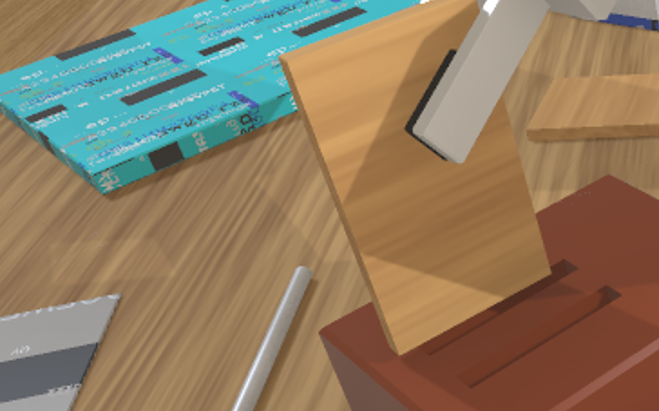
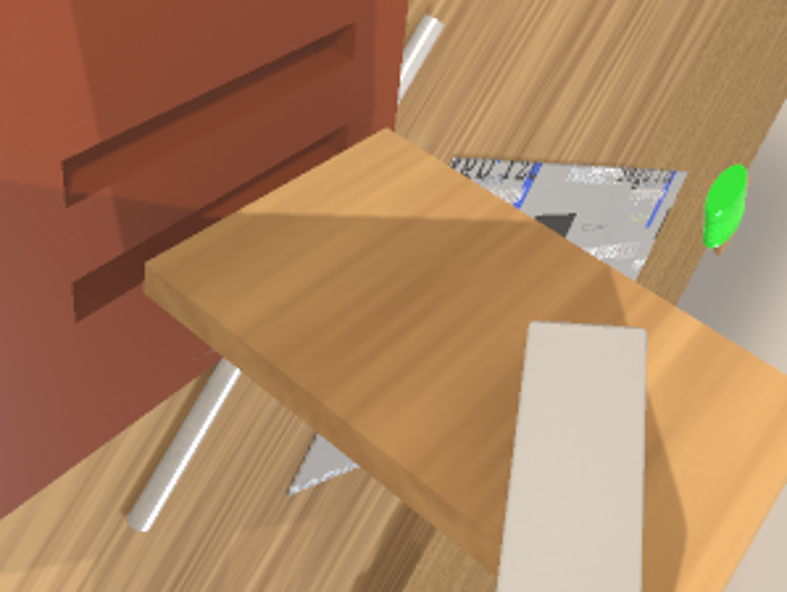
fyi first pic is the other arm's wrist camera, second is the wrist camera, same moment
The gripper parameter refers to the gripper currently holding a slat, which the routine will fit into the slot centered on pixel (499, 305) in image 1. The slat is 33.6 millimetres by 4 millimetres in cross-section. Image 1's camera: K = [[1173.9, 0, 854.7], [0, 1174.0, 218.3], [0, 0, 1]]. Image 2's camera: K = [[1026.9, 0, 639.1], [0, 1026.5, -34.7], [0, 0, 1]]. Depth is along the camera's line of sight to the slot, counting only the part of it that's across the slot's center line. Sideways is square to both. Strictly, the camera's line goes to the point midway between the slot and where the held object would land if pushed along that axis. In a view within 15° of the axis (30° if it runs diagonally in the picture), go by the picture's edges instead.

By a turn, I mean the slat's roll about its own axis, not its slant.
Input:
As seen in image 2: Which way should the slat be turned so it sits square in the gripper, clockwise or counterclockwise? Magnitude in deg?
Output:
Counterclockwise, 16 degrees

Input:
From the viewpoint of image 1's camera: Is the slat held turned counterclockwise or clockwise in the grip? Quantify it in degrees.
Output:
Clockwise, 16 degrees

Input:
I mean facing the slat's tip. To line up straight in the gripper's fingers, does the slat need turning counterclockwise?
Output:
No
